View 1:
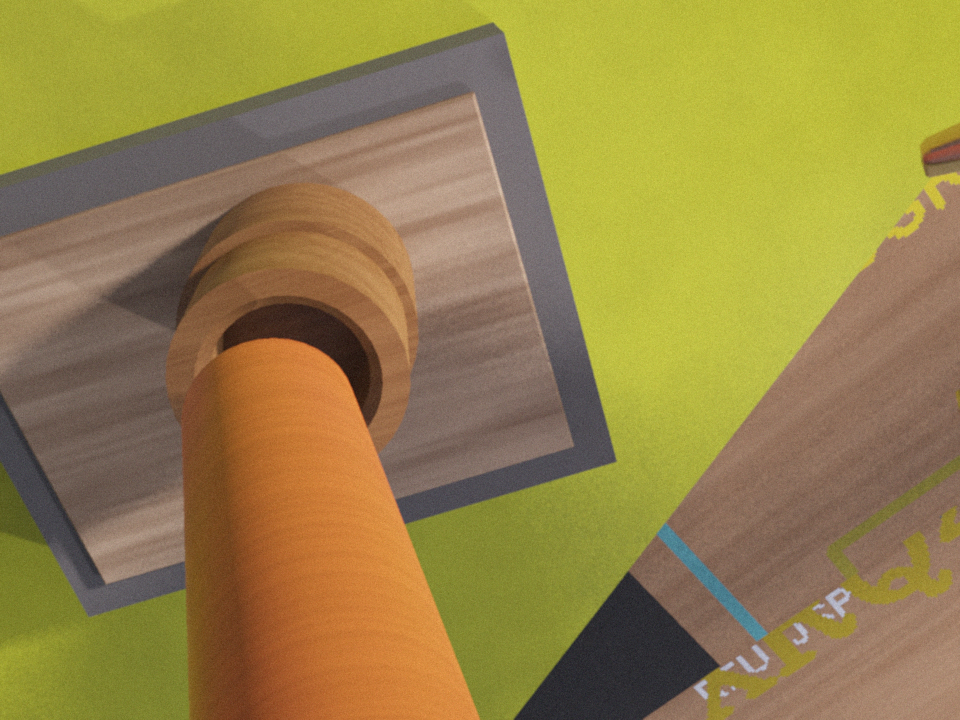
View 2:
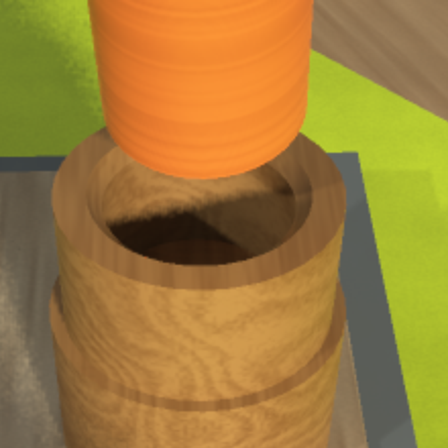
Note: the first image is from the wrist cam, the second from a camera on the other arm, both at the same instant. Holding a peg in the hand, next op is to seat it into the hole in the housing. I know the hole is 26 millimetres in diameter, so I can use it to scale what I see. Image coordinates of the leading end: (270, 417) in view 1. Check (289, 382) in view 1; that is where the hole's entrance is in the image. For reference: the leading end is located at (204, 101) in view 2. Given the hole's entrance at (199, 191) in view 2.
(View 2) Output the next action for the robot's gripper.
Tilt the peg's tail end 2 degrees right and 10 degrees away from the camera, pivoting on its leading end. Shift the peg 0.5 mm left and 1.8 mm toward the camera. Then push it straight in.
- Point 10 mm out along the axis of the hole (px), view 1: (284, 410)
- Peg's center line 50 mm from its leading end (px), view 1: (313, 627)
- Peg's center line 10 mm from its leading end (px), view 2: (202, 36)
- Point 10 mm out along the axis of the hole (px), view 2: (200, 125)
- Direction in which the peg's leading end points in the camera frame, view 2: [0.03, 0.48, 0.88]
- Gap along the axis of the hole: 12.3 mm
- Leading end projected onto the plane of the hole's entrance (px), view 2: (203, 183)
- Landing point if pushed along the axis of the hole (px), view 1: (278, 382)
